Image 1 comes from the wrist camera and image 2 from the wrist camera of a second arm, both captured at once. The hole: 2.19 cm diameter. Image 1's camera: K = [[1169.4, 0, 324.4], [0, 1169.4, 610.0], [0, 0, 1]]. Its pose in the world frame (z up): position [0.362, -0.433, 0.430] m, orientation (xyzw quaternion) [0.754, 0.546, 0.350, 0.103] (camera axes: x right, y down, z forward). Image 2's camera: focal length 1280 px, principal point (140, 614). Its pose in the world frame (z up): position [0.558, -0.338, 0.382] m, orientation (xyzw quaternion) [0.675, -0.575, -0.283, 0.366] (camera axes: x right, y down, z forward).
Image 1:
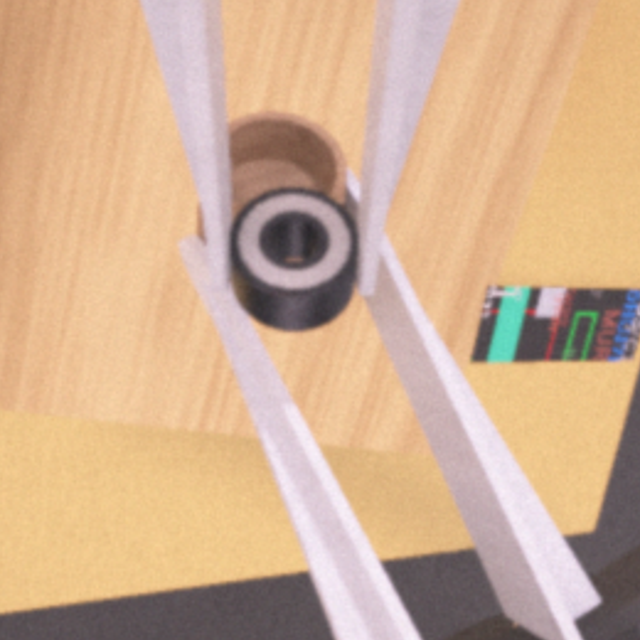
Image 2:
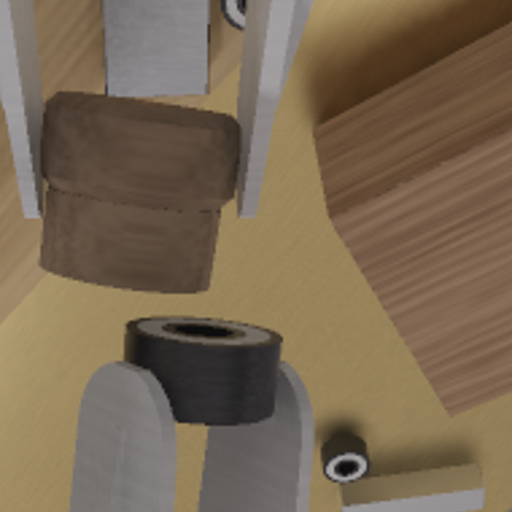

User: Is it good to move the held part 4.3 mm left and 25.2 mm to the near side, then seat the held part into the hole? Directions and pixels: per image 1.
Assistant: No. That move goes the wrong way. Tilt the held part's tail end 2° right and 3° to the far side, pivoting on its leading end. Shift the held part 4.3 mm left and 25.2 mm to the far side. Then push it straight in.
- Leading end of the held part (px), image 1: (293, 278)
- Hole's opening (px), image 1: (276, 167)
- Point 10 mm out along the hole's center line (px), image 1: (278, 124)
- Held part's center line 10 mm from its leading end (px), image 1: (294, 240)
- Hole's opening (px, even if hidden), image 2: (124, 275)
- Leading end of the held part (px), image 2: (204, 330)
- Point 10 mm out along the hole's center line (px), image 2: (116, 342)
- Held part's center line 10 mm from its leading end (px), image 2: (197, 404)
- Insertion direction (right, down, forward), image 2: [0.13, -0.91, -0.39]
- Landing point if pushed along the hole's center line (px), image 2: (206, 313)
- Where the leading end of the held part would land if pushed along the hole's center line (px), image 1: (292, 286)
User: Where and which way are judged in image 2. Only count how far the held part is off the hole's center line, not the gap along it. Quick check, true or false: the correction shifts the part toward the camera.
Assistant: False
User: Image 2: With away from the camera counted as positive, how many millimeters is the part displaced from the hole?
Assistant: -22.5 mm
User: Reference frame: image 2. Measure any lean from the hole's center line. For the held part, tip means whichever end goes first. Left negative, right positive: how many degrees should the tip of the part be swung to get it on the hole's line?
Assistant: 3°
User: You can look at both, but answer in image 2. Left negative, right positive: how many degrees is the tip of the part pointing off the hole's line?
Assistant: -3°
